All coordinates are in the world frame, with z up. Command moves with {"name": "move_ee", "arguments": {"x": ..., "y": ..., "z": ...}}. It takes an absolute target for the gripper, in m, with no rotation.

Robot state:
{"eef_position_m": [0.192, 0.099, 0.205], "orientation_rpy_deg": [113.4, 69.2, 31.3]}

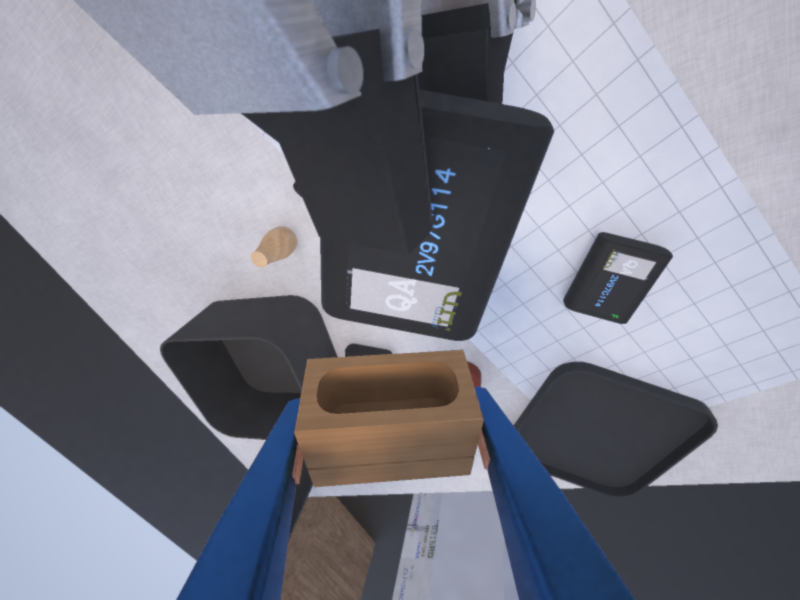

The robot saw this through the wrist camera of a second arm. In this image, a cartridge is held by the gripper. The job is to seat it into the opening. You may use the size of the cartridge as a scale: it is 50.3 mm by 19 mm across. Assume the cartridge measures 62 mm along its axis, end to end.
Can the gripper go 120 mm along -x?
{"name": "move_ee", "arguments": {"x": 0.072, "y": 0.099, "z": 0.205}}
